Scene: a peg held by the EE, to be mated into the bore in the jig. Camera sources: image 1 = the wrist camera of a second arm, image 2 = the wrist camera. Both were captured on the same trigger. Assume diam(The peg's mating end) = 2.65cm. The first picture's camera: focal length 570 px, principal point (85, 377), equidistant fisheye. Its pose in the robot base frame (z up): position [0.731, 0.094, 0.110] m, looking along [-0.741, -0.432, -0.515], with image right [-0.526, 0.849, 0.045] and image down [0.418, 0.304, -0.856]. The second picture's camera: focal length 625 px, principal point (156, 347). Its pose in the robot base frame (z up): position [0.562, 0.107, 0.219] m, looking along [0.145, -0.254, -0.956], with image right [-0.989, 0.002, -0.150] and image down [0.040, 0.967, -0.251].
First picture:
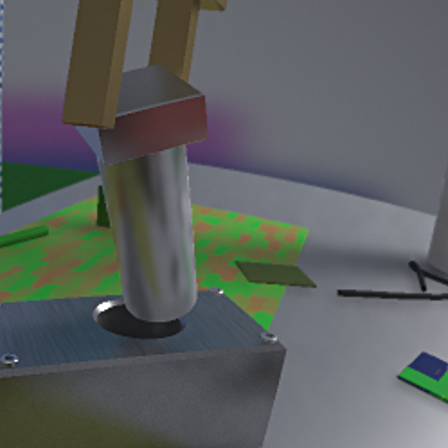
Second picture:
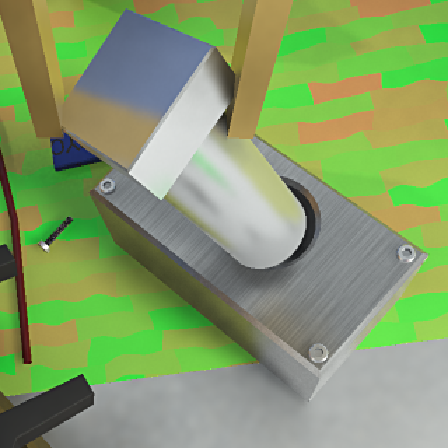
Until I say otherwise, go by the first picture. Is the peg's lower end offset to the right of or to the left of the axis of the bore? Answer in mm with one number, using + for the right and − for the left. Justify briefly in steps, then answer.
Tip at (161, 300), bore at (139, 317)
Gap along the axis ≈ 9.4 mm
Pushed straight in, it lands at (158, 323)
Its miss has a component of 19.5 px to the right
Scale that way ≈ 2.68 px/mm
Offset = 19.5 / 2.68 = 7.3 mm
Final answer: 7.3

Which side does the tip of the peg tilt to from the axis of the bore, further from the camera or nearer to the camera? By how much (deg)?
21° further

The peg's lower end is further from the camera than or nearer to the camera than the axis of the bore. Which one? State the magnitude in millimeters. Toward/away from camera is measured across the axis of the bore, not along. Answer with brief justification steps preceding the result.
The first picture: tip at (161, 300), bore at (139, 317)
The second picture: tip at (268, 232), bore at (267, 221)
Let g be the gap along the axis, d the offset away from the first picture's camera, and s the offset to the right in the first picture
s ≈ 7.3 mm
In the first picture it looks 7.0 mm out along the axis: 0.91 g + 0.42 d - 0.01 s = 7.0
In the second picture it looks 0.3 mm across the axis (right is positive): 0.88 d + 0.48 s = 0.3
Solving: g = 9.5 mm, d = -3.6 mm
Final answer: 3.6 mm nearer

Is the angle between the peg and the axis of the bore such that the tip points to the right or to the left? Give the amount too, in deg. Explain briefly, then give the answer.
Tip at (161, 300)
50 mm back along its center line: (145, 182)
If it were straight, that would be at (175, 163)
The difference has a component of 27.5 px to the left
At about 3.14 px/mm, that's 27.5 / 3.14 = 8.8 mm
Its tail end leans asin(8.8 / 50) = 10° that way, so its tip points to the right
Final answer: 10° right

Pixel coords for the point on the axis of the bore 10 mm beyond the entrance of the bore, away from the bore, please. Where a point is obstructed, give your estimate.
(141, 292)

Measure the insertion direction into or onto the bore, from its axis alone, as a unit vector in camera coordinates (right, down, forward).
[-0.05, 0.86, 0.51]

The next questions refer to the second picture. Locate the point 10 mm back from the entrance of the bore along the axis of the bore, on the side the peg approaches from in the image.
(268, 208)

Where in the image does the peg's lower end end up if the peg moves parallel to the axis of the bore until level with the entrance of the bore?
(267, 243)
